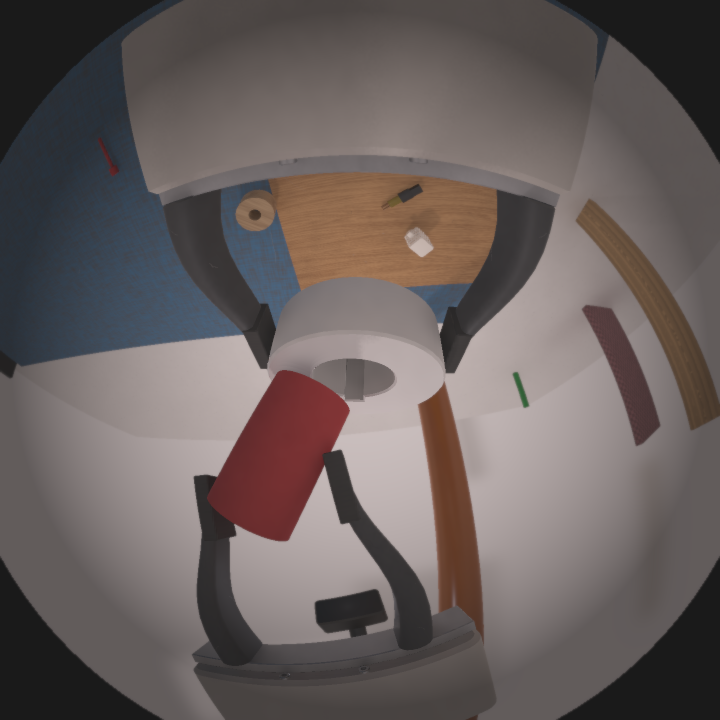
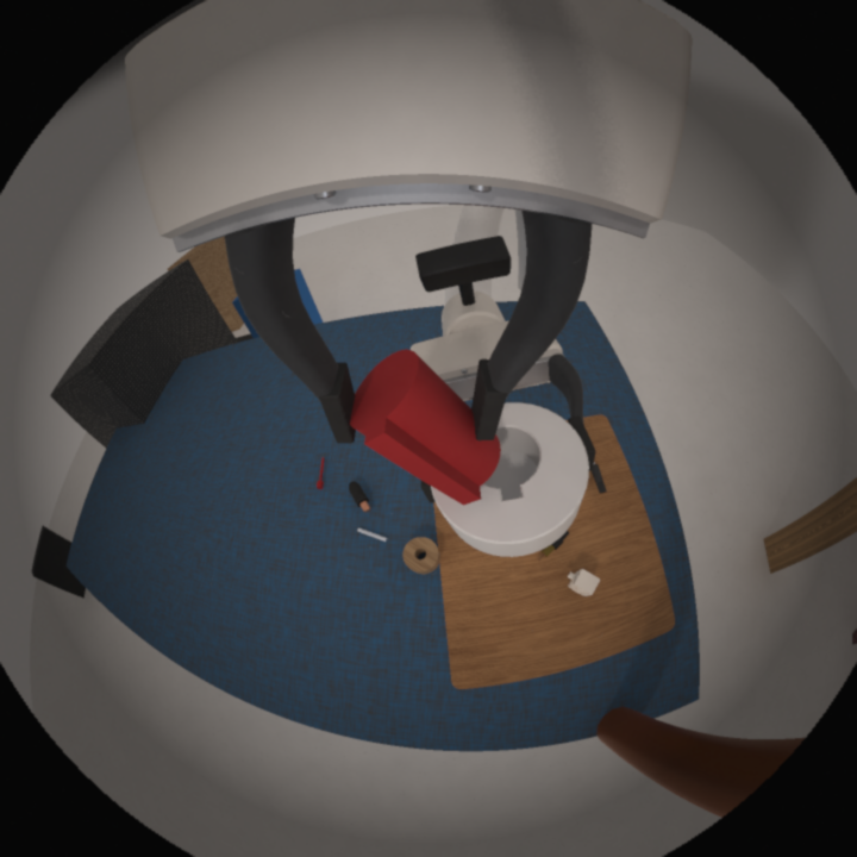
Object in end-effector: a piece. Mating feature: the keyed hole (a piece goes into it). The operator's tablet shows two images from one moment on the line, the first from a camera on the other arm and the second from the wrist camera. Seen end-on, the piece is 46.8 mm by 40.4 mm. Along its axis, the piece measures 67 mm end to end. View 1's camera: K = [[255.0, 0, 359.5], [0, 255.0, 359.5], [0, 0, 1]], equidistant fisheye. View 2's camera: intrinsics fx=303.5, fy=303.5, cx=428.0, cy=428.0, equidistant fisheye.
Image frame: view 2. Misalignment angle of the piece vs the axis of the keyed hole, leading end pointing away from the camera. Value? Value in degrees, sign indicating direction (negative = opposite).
-3

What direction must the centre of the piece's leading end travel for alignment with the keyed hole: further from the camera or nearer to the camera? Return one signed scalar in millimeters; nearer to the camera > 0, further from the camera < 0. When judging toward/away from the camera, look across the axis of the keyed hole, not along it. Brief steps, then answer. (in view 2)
View 2: leading end at (467, 458), keyed hole at (504, 455)
View 1: leading end at (312, 394), keyed hole at (353, 381)
Let g be the gap along the axis, d the offset away from view 2's camera, and s the offset to the right in view 2
s ≈ -20.1 mm
In view 2 it looks 1.8 mm out along the axis: 0.53 g + 0.84 d + 0.09 s = 1.8
In view 1 it looks 7.8 mm out along the axis: 0.9 g - 0.43 d - 0.06 s = 7.8
Solving: g = 7.2 mm, d = -0.3 mm
=> -0.3

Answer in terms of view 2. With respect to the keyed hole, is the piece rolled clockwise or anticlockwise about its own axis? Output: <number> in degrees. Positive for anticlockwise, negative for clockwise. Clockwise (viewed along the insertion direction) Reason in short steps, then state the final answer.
Across its leading end, its midline runs from (438, 470) to (500, 444)
Matched to the keyed hole, that would run from (438, 470) to (500, 444)
So it's rolled about 0°
=> 0

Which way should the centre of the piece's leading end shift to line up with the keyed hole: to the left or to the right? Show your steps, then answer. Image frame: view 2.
Leading end at (467, 458), keyed hole at (504, 455)
Gap along the axis ≈ 7.3 mm
Pushed straight in, it lands at (470, 465)
Its miss has a component of 35.4 px to the left
Scale that way ≈ 1.77 px/mm
Offset = 35.4 / 1.77 = 20.0 mm
=> Right

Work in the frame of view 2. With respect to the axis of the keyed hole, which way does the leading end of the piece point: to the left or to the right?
Right

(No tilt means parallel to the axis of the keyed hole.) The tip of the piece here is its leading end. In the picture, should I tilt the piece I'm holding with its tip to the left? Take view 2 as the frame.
Yes
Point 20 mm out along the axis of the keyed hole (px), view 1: (351, 420)
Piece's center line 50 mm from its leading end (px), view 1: (263, 486)
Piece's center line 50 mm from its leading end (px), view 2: (407, 409)
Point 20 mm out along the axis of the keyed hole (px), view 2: (500, 434)
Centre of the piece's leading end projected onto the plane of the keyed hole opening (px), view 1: (313, 381)
